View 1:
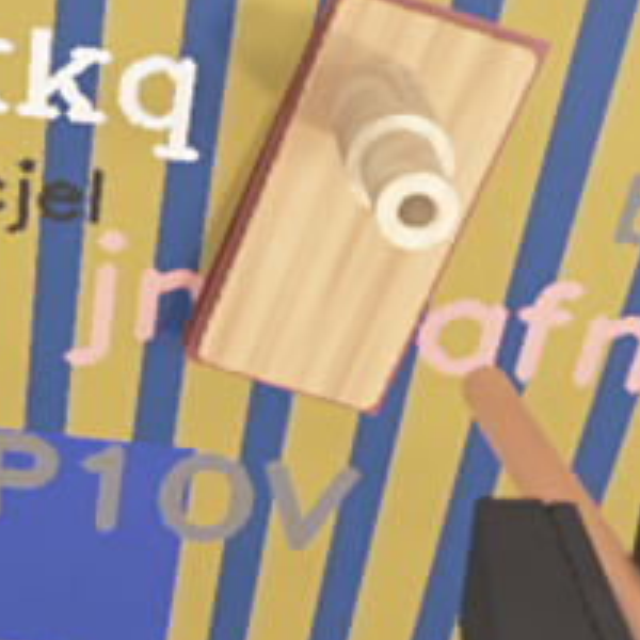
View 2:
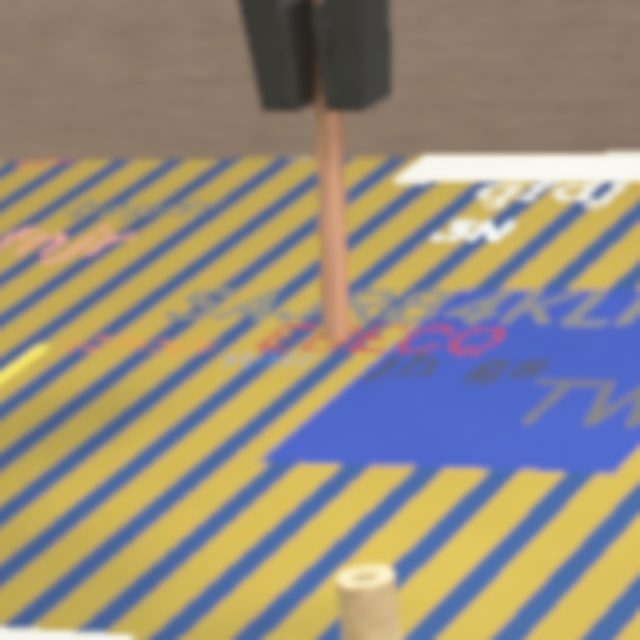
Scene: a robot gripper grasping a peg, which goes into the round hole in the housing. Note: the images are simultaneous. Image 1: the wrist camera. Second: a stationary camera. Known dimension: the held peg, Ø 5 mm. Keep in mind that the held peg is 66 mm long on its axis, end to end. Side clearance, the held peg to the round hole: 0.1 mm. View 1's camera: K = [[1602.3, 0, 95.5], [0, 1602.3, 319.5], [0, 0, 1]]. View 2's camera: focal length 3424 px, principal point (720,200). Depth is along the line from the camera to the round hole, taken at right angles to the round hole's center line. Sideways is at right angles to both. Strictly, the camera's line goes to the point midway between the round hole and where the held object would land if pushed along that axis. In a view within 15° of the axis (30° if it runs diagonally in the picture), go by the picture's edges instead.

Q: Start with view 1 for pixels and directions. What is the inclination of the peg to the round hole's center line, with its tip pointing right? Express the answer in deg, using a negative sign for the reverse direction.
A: -4
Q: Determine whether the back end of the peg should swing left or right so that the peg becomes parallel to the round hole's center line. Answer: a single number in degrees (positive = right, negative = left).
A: -4
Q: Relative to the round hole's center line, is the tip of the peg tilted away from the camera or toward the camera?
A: Away
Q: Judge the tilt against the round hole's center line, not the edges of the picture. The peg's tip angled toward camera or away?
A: away
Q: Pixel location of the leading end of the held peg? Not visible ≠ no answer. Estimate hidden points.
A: (483,386)
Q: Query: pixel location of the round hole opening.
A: (417,213)
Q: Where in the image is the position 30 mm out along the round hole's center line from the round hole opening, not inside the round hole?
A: (457,319)
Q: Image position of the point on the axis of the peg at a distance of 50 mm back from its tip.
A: (620,600)
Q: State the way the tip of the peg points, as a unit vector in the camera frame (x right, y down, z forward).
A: [0.02, -0.28, 0.96]
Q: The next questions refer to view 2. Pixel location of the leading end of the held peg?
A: (336,340)
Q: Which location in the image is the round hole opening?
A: (364,575)
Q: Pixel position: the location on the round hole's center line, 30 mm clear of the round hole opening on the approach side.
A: (345,421)
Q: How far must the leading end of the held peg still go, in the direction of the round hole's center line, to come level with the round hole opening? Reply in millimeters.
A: 45 mm
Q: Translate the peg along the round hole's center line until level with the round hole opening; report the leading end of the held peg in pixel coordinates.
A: (364,575)
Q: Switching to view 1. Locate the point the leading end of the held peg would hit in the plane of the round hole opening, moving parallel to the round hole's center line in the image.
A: (417,212)
